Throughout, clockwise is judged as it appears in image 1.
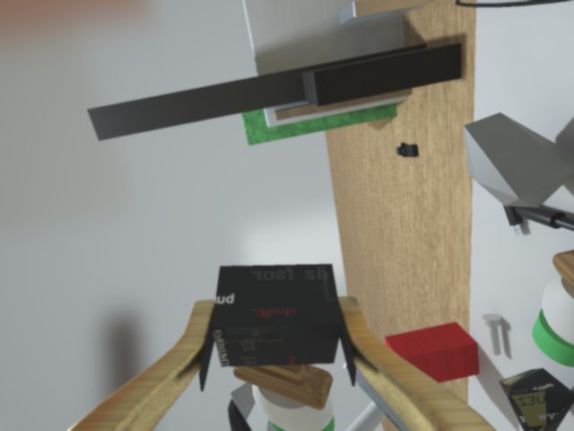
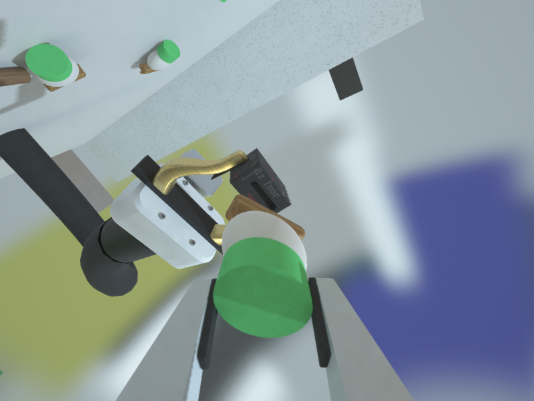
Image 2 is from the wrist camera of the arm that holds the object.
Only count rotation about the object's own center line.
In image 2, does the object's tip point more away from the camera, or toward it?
away

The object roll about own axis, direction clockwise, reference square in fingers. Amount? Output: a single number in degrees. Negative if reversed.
-30

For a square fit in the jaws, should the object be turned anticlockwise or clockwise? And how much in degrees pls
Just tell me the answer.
30 degrees clockwise
